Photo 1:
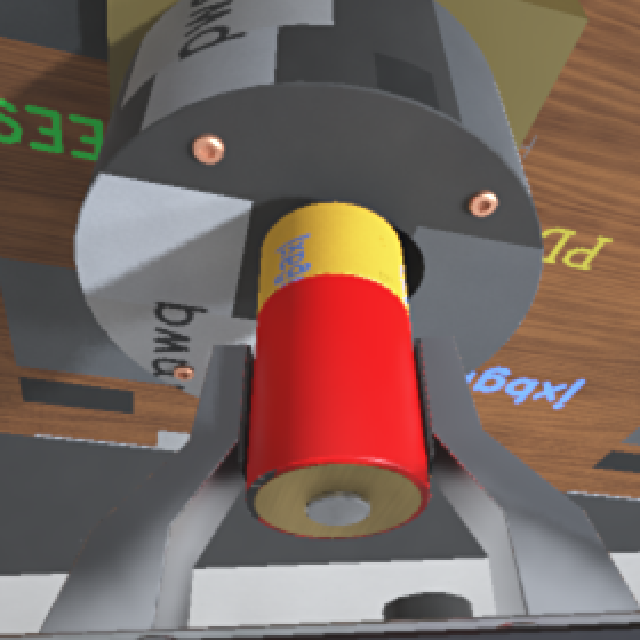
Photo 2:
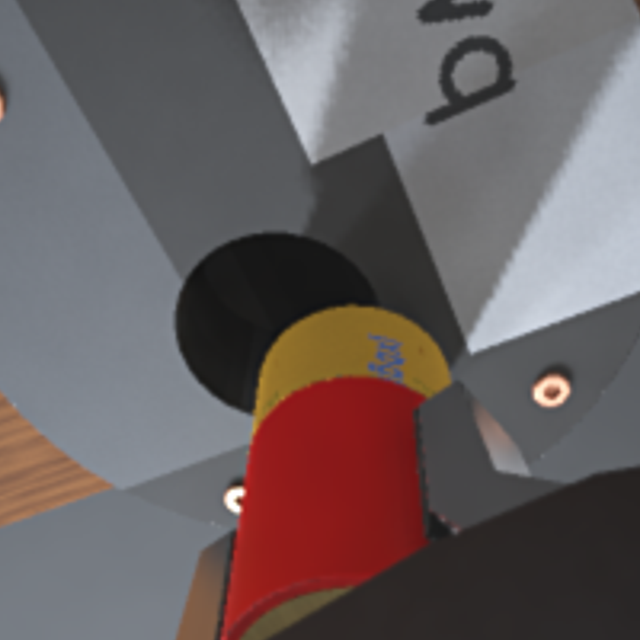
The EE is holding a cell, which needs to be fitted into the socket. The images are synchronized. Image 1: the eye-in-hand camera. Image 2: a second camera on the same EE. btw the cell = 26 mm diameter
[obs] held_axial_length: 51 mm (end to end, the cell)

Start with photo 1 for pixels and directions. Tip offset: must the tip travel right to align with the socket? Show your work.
Tip at [331, 257], socket at [354, 273]
Gap along the axis ≈ 6.4 mm
Pushed straight in, it lands at [330, 234]
Its miss has a component of 22.4 px left
Scale that way ≈ 5.02 px/mm
Offset = 22.4 / 5.02 = 4.5 mm
Answer: yes
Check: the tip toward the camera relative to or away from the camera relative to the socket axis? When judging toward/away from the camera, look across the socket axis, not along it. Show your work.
Photo 1: tip at [331, 257], socket at [354, 273]
Photo 2: tip at [354, 392], socket at [279, 332]
Let g be the gap along the axis, d the offset away from photo 1's camera, and s the offset to the right in photo 1
s ≈ -4.5 mm
In photo 1 it looks -3.2 mm out along the axis: 0.7 g + 0.71 d + 0.02 s = -3.2
In photo 2 it looks 6.4 mm out along the axis: 0.48 g - 0.58 d + 0.66 s = 6.4
Solving: g = 6.5 mm, d = -10.8 mm
Answer: toward
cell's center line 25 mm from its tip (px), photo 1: [334, 363]
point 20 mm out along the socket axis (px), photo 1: [359, 349]
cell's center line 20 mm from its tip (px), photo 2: [355, 481]
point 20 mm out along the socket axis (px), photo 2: [269, 413]
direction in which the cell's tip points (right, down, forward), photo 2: [0.00, -0.64, 0.77]
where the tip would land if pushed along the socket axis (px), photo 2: [354, 367]
